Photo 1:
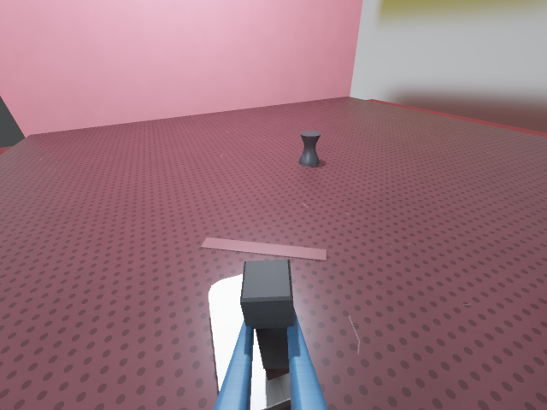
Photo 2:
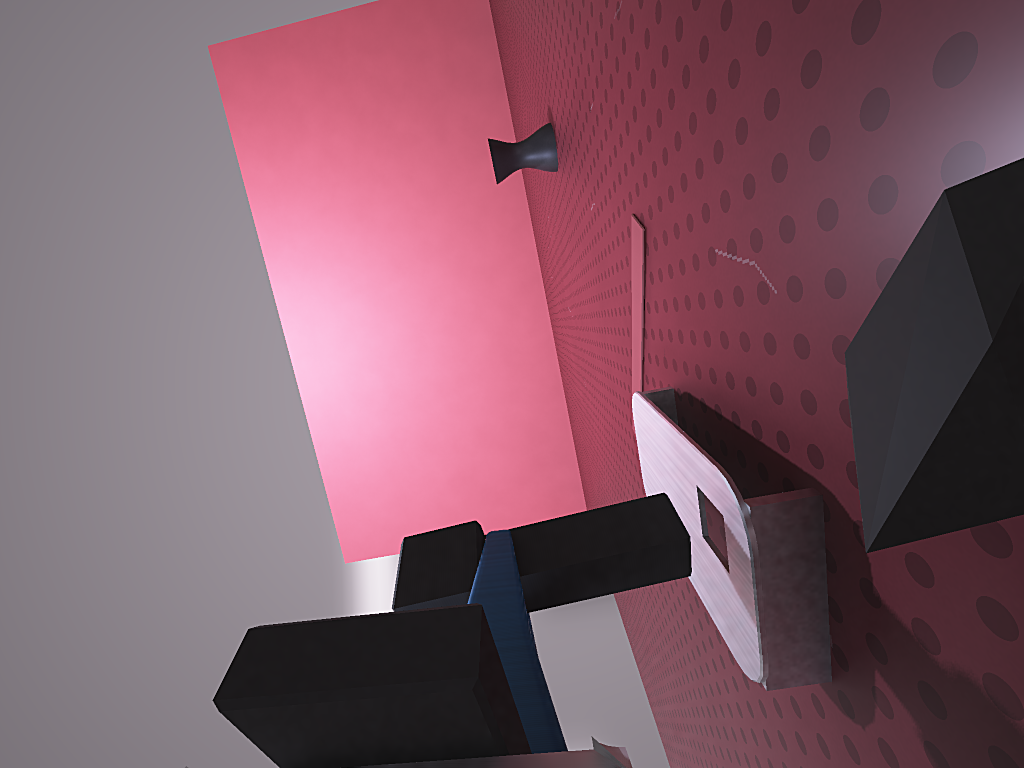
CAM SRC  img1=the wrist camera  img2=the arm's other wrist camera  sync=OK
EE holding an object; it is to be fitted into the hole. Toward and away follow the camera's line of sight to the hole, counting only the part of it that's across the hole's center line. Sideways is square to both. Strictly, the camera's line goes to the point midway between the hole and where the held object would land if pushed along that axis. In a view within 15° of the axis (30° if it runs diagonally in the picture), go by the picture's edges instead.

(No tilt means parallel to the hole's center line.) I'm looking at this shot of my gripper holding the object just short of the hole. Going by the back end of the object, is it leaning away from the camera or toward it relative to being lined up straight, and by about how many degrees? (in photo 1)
Toward the camera, 2°
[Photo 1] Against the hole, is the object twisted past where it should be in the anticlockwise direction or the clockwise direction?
clockwise
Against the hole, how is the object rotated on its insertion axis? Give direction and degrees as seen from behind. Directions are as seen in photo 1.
Clockwise 18°
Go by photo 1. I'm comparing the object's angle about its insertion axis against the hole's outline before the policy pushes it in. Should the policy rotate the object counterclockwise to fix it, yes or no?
Yes.
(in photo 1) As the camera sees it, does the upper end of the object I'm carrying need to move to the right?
Yes
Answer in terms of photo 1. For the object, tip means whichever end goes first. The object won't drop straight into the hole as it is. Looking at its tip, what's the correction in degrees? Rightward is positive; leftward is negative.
-2°
